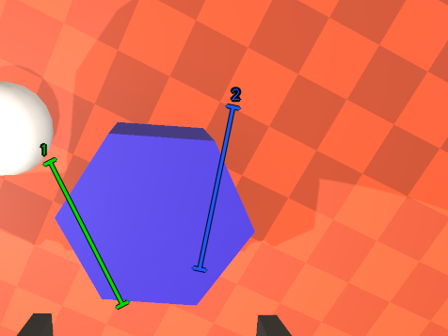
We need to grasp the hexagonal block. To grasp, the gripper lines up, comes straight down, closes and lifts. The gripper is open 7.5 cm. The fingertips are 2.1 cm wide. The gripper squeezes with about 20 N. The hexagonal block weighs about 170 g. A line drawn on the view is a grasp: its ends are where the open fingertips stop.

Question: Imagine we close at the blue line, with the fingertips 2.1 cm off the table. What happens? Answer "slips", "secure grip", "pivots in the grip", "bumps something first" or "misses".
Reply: bumps something first
